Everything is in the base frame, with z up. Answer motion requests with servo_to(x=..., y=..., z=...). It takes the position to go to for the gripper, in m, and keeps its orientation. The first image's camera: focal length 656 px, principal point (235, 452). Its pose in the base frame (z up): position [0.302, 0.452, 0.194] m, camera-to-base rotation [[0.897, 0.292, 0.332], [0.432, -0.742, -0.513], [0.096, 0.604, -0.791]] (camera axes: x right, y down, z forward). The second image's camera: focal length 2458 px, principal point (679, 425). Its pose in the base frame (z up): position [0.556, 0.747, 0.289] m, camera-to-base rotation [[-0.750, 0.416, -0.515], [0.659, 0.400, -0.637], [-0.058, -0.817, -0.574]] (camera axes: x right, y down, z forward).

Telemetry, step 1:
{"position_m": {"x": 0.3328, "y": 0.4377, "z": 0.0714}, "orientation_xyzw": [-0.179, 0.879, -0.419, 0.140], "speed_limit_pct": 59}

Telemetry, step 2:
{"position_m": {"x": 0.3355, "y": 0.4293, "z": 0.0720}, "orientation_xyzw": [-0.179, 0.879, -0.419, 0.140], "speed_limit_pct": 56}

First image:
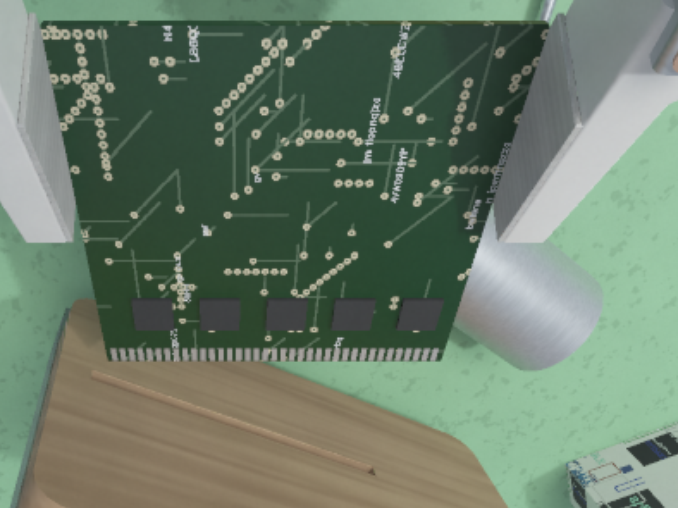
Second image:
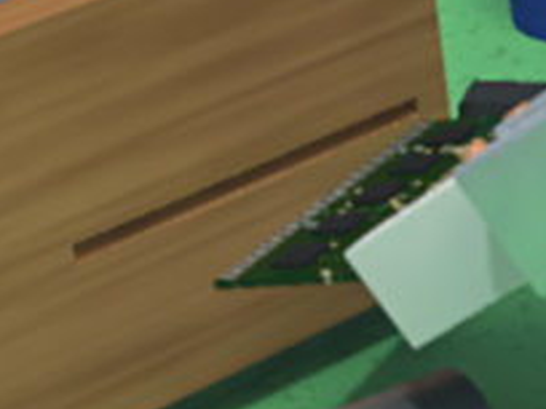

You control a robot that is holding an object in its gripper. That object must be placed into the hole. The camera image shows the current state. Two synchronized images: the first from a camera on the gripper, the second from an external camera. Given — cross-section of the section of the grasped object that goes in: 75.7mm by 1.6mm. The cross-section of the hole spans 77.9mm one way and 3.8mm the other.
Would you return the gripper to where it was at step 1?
servo_to(x=0.3328, y=0.4377, z=0.0714)
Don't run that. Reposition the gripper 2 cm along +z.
servo_to(x=0.3355, y=0.4293, z=0.0920)
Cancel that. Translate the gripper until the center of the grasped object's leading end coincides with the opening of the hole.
servo_to(x=0.3381, y=0.4089, z=0.0702)
